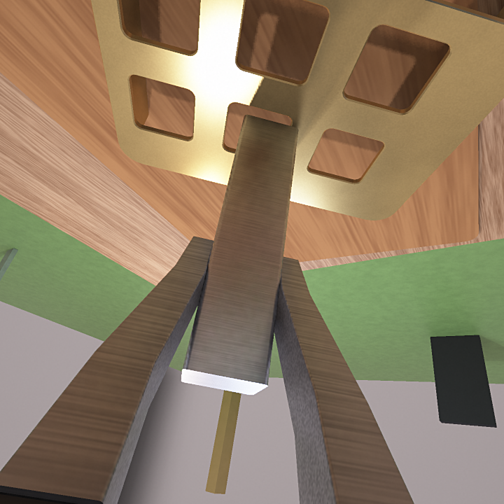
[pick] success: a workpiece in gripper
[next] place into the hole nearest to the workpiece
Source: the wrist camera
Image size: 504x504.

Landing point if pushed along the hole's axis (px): [266, 139]

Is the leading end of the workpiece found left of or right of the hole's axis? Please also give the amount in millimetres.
Right, 6 mm

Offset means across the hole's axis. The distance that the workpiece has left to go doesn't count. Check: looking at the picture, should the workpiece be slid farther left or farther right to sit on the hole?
Farther left
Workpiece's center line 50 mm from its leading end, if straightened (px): [250, 219]

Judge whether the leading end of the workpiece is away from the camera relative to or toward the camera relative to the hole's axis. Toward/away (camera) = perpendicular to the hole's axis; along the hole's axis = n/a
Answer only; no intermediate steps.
Away
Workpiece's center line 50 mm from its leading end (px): [251, 220]
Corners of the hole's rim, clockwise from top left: [229, 101], [293, 118], [277, 163], [222, 149]
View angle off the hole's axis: 41.1°
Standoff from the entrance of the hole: 2 mm

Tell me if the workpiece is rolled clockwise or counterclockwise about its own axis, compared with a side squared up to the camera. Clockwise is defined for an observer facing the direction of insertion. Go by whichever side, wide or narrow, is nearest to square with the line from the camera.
Clockwise
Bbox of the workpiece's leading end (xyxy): [236, 113, 299, 166]

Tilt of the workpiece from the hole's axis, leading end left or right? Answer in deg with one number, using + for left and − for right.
0.4
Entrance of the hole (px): [255, 135]
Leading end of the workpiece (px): [265, 142]
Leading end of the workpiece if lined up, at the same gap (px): [254, 137]

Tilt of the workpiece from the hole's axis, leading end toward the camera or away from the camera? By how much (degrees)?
Toward, 0.4°
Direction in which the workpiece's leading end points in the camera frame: [0.15, -0.85, 0.50]
